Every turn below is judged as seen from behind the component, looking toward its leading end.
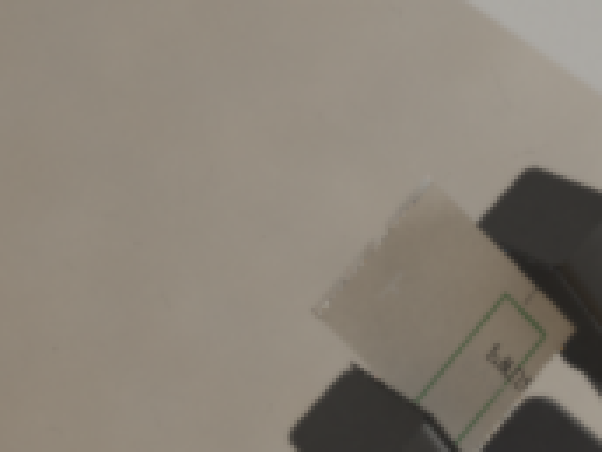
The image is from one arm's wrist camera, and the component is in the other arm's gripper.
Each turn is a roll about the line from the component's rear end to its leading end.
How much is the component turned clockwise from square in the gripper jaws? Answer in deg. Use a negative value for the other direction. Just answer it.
-6.5

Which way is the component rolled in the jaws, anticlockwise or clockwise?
anticlockwise

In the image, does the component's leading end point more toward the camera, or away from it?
toward
